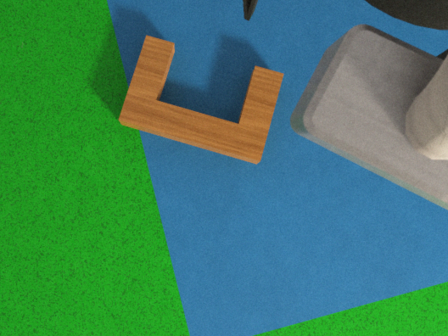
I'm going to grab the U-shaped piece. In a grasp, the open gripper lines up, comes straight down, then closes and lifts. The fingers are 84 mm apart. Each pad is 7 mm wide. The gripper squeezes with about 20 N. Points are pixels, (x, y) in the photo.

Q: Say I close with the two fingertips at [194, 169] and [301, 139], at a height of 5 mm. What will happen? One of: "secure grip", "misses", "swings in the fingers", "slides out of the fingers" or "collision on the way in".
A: slides out of the fingers
